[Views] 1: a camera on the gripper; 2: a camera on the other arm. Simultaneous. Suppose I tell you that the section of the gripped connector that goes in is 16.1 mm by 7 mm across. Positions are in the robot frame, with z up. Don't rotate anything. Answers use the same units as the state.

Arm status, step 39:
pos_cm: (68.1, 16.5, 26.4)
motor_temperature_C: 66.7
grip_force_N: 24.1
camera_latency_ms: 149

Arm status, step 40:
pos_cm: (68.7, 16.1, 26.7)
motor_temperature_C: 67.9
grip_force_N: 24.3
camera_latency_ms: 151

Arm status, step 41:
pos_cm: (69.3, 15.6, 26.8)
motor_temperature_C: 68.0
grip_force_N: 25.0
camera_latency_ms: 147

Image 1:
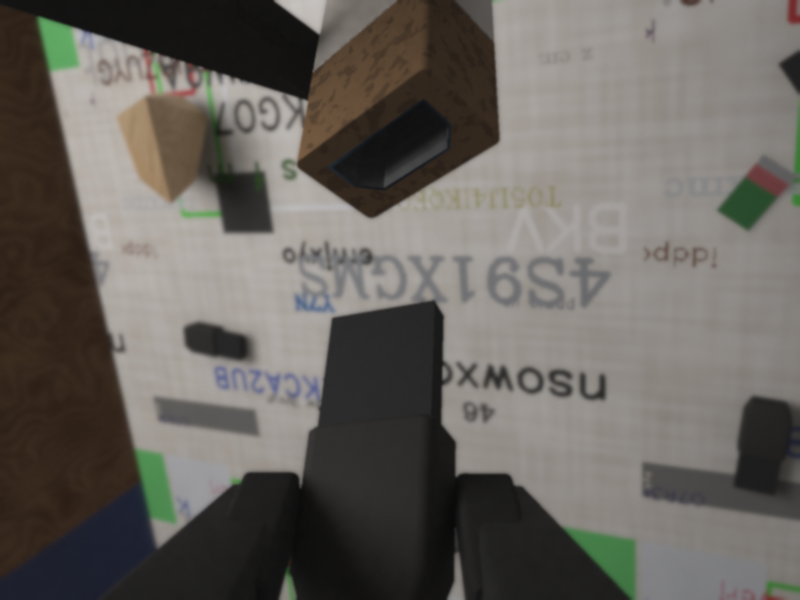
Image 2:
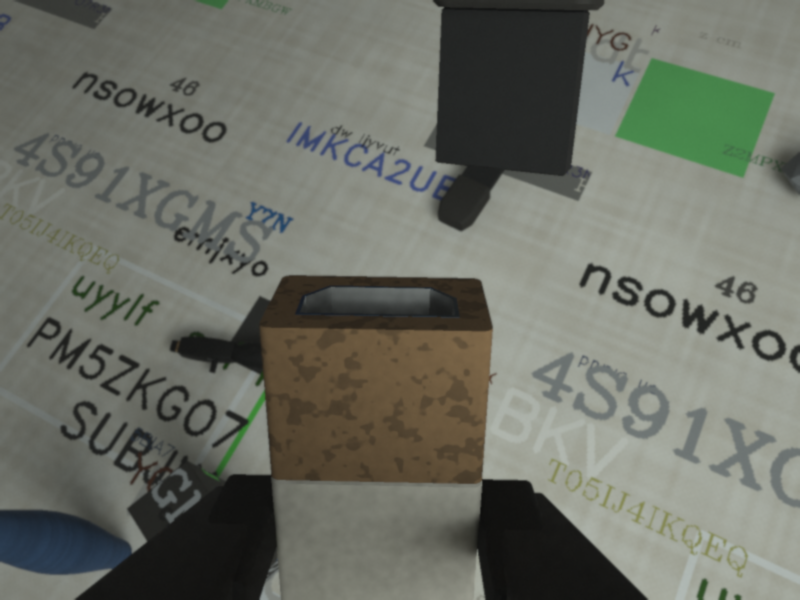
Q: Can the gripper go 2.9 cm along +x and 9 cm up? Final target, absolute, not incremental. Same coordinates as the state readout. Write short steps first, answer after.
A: Now at (69.3, 15.6, 26.8)
Move by (2.9, 0.0, 9.0)
x: 69.3 + 2.9 = 72.2
y: 15.6 + 0.0 = 15.6
z: 26.8 + 9.0 = 35.8
So: (72.2, 15.6, 35.8)

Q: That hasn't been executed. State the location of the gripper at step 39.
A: (68.1, 16.5, 26.4)

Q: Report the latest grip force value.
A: 25.0 N
